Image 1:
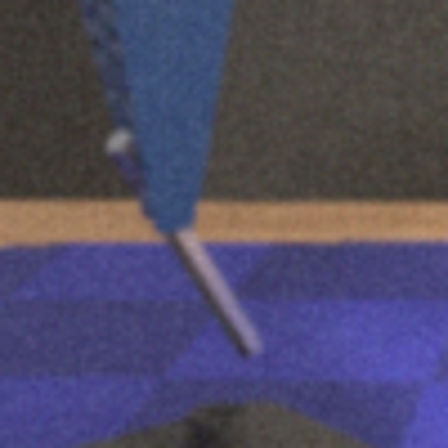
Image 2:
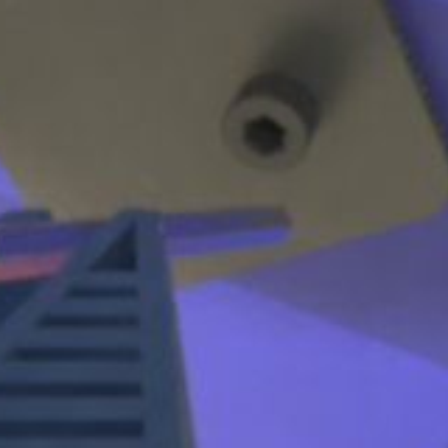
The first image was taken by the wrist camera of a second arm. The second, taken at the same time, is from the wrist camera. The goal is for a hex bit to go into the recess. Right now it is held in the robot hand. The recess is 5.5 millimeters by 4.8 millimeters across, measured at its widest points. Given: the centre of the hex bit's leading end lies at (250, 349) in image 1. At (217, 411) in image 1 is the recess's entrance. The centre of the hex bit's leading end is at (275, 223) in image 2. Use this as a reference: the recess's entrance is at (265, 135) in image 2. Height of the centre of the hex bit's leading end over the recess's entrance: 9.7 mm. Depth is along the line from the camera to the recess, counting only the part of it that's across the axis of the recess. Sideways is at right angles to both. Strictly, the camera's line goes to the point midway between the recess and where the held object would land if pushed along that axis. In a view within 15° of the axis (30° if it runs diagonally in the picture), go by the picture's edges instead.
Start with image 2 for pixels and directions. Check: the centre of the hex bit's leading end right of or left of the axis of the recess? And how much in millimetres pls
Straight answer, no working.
right, 6 mm
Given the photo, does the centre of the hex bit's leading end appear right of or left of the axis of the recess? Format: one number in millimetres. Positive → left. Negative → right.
-6
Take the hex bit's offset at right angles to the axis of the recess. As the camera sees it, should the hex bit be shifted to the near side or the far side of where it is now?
the near side
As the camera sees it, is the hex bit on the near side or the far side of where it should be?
the far side
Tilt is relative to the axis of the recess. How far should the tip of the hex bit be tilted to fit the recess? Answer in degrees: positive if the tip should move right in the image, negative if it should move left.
-27°
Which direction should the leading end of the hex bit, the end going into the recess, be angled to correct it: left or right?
left
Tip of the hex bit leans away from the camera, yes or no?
Yes
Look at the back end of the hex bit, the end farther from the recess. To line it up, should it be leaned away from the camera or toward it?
Away
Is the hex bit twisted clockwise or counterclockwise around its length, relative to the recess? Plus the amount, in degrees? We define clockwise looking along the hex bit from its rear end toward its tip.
clockwise, 18 degrees
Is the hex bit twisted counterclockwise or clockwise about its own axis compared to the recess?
clockwise
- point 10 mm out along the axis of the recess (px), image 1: (214, 357)
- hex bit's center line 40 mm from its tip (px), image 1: (146, 183)
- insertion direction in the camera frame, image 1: [0.08, 0.91, 0.40]
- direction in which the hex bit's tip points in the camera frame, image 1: [0.46, 0.61, 0.64]
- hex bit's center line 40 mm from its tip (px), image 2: (43, 247)
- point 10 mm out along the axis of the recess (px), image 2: (245, 173)
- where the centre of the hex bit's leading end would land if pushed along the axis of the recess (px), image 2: (293, 184)
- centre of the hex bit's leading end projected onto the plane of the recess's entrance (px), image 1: (253, 401)
